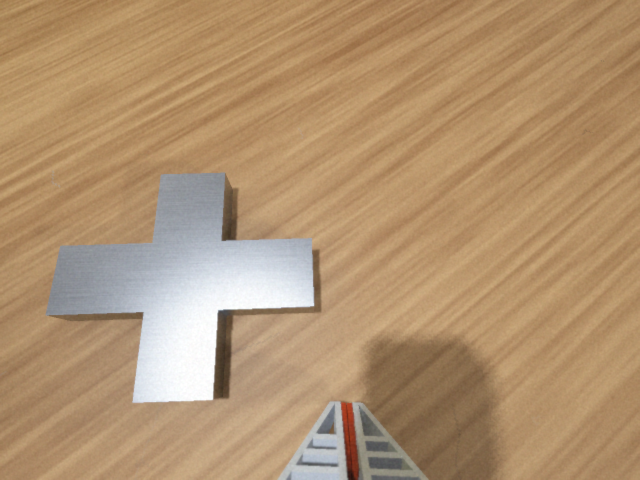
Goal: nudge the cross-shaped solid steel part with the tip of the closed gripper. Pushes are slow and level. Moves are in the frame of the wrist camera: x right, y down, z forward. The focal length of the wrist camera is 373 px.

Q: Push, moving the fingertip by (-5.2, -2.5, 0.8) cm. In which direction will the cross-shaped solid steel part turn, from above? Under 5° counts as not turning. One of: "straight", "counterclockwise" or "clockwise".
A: clockwise
